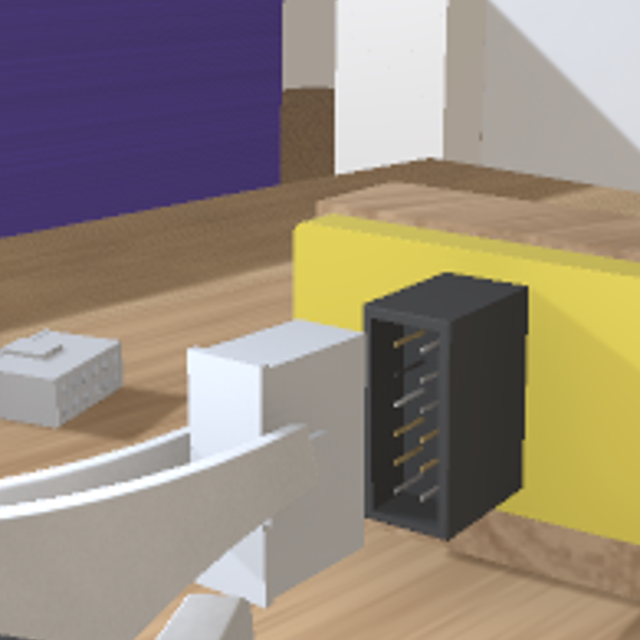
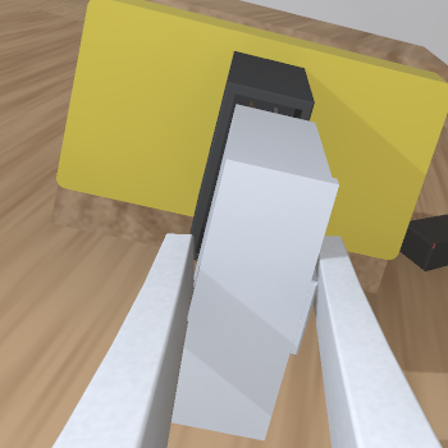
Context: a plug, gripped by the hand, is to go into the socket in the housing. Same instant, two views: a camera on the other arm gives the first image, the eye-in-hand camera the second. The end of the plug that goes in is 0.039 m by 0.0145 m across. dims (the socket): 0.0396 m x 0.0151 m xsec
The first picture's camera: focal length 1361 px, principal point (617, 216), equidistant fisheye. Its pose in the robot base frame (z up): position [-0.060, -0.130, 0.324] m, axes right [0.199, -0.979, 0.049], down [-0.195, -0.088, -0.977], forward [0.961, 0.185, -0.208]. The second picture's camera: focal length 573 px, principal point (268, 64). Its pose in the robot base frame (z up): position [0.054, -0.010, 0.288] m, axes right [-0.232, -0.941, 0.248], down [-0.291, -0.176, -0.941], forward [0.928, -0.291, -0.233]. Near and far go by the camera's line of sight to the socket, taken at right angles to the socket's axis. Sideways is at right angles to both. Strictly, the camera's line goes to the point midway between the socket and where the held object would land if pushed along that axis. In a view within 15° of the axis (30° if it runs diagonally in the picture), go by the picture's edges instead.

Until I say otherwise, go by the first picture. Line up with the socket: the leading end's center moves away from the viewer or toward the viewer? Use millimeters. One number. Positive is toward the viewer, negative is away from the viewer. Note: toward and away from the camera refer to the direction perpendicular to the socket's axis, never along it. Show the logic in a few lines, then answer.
The first picture: leading end at (331, 433), socket at (404, 425)
The second picture: leading end at (250, 211), socket at (247, 183)
Let g be the gap along the axis, d the offset away from the first picture's camera, and s the offset downward in the first picture
s ≈ -4.7 mm
In the first picture it looks 11.9 mm out along the axis: 0.62 g + 0.78 d + 0.01 s = 11.9
In the second picture it looks 0.8 mm across the axis (right is positive): -0.92 d + 0.39 s = 0.8
Solving: g = 22.9 mm, d = -2.9 mm
Answer: -2.9
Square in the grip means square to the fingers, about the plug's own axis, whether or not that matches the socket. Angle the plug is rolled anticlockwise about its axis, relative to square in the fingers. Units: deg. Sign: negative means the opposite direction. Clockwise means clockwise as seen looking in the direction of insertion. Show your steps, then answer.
Across its leading end, its midline runs from (332, 325) to (332, 536)
Square in the fingers, that would run from (312, 324) to (351, 539)
So it's rolled about 13° clockwise
Answer: -13
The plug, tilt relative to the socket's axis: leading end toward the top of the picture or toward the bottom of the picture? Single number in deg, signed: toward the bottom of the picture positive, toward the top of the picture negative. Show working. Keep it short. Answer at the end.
Leading end at (331, 433)
10 mm back along its center line: (296, 449)
If it were straight, that would be at (297, 451)
The difference has a component of 2.0 px toward the top of the picture
At about 5.95 px/mm, that's 2.0 / 5.95 = 0.3 mm
Its back end leans asin(0.3 / 10) = 2° that way, so its leading end points toward the bottom of the picture
Answer: +2
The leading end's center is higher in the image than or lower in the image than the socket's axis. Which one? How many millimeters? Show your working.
Leading end at (331, 433), socket at (404, 425)
Gap along the axis ≈ 22.7 mm
Pushed straight in, it lands at (402, 397)
Its miss has a component of 25.0 px toward the top of the picture
Scale that way ≈ 5.32 px/mm
Offset = 25.0 / 5.32 = 4.7 mm
Answer: Higher, 4.7 mm
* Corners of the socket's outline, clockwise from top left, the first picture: (370, 317), (439, 331), (437, 529), (372, 510)
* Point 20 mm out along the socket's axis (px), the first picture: (342, 458)
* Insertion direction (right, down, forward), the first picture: [0.42, -0.17, 0.89]
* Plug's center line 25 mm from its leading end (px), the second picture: (247, 292)
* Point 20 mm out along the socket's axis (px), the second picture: (244, 230)
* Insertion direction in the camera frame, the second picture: [-0.01, -0.24, 0.97]
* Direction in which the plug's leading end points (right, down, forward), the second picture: [-0.01, -0.21, 0.98]
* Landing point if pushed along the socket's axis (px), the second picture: (251, 161)
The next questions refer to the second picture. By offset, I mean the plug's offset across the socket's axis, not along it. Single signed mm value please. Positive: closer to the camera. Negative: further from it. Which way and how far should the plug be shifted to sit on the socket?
-5.4
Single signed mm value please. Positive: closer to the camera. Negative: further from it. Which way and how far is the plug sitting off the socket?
5.4
